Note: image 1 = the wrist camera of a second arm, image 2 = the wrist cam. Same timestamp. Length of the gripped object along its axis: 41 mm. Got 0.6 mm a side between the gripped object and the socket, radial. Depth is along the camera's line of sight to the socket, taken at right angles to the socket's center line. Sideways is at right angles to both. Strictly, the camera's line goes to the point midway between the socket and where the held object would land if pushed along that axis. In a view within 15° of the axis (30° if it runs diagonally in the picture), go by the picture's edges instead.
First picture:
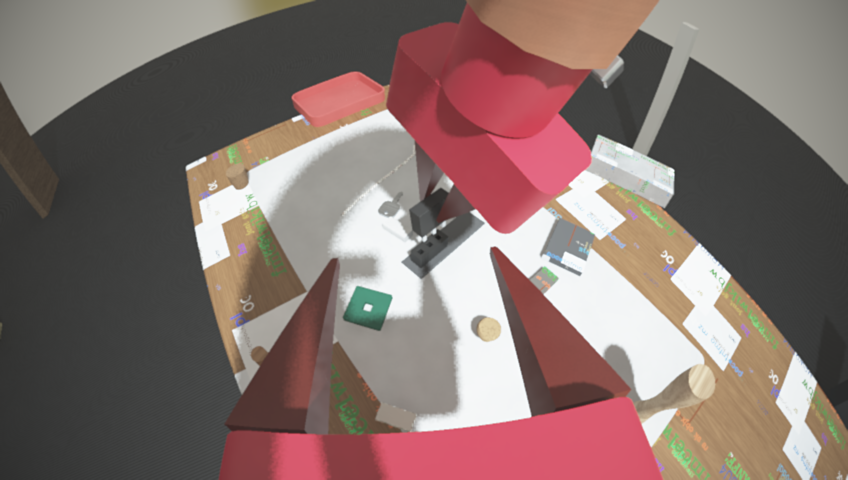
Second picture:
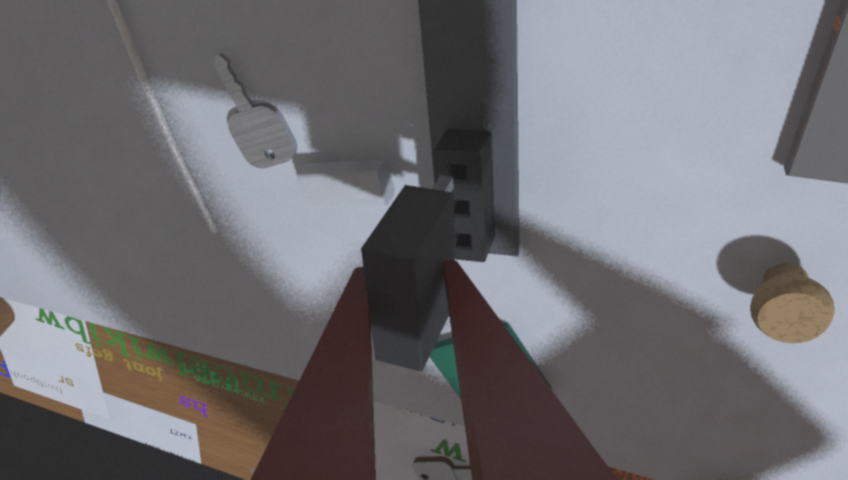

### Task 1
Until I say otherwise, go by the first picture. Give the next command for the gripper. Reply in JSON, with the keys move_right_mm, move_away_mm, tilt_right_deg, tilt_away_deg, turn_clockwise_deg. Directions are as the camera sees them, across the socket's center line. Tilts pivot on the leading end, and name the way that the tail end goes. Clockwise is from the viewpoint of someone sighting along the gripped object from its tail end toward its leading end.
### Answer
{"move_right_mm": -3.3, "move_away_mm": -3.6, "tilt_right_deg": 5, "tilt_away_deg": 0, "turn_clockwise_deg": -4}
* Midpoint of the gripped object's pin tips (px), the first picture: (433, 232)
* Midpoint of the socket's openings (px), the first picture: (429, 243)
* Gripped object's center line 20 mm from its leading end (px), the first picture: (432, 218)
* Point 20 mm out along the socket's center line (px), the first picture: (429, 230)
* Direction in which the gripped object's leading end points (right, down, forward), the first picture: [0.08, 0.62, 0.78]
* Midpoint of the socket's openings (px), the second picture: (460, 208)
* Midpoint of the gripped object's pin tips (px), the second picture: (448, 217)
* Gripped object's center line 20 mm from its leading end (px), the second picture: (423, 260)
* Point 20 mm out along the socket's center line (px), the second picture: (442, 245)
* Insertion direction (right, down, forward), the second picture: [0.29, -0.55, 0.78]
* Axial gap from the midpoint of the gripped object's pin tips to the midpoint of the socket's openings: 13 mm
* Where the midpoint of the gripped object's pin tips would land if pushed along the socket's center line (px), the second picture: (459, 194)
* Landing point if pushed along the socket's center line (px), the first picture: (433, 241)
